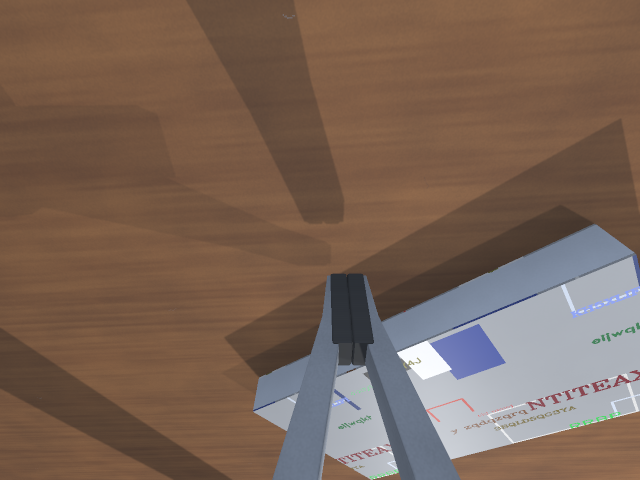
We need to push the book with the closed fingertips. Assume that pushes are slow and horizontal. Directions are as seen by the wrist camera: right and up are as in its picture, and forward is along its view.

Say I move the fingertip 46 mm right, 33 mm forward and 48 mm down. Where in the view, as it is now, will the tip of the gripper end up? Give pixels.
[424, 363]

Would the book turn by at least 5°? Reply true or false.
false
